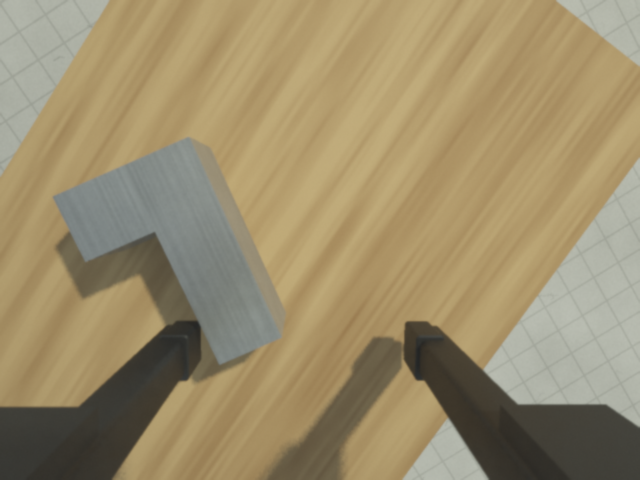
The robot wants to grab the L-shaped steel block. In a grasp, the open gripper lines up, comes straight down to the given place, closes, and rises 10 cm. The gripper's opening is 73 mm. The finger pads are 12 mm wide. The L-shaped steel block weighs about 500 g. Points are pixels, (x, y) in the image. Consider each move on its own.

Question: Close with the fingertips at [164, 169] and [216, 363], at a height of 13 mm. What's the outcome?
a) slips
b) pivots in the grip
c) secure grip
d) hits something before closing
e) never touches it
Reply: d

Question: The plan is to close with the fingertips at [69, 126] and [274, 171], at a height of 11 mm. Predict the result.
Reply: It slips out as the fingers close.

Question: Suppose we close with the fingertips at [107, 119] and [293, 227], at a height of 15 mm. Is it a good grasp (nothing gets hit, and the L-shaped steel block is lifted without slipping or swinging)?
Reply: No.

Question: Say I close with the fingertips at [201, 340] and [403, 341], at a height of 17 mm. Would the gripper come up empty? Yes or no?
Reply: Yes

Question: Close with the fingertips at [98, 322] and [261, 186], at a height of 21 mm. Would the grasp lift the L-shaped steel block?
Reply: Yes.

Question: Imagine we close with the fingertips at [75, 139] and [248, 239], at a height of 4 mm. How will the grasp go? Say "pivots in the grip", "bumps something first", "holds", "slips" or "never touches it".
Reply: bumps something first

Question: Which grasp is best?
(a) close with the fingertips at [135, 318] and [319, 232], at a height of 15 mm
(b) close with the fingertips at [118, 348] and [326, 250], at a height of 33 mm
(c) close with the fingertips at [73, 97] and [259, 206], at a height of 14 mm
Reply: (a)

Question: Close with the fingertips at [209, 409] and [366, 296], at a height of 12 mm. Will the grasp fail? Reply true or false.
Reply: true
